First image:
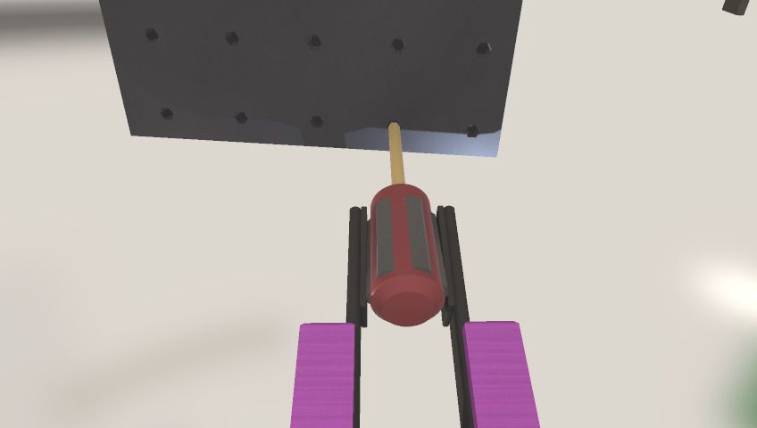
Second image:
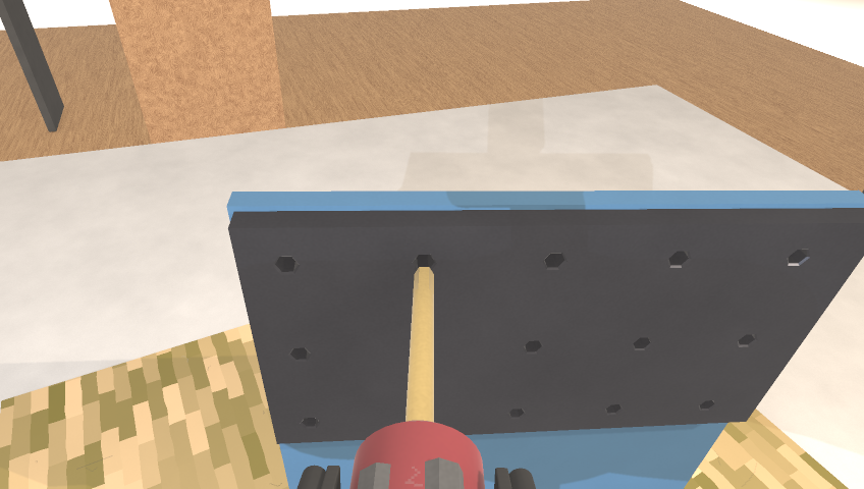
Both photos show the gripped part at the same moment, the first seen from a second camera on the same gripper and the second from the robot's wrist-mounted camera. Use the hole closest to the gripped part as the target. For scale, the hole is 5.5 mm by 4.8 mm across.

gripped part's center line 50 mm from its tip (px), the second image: (419,431)
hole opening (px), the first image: (393,126)
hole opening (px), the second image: (423,263)
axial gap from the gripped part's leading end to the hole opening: 3 mm
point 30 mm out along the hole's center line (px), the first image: (389,151)
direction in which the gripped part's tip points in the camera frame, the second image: [0.00, -0.48, 0.88]
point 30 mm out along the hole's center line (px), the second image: (434,356)
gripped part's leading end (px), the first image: (394,126)
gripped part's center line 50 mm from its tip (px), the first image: (399,195)

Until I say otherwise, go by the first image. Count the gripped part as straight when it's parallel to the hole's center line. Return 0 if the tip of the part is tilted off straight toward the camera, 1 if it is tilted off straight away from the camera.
0
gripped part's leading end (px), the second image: (424,273)

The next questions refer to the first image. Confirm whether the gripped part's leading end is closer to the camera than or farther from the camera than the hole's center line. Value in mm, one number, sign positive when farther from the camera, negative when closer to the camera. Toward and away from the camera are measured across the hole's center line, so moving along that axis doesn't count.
-1

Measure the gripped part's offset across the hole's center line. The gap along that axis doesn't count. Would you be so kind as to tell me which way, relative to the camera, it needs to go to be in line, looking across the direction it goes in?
Away from the camera
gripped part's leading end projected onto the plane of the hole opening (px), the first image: (394,124)
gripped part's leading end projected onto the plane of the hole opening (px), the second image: (423,266)

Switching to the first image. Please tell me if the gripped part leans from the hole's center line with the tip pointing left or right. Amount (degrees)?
left, 7°

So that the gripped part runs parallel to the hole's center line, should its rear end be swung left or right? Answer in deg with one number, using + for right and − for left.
-7

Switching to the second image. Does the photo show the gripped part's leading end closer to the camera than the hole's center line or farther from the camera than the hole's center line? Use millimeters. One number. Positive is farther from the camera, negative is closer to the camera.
1

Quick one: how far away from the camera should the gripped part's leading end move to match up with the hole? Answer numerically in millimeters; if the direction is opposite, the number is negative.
-1
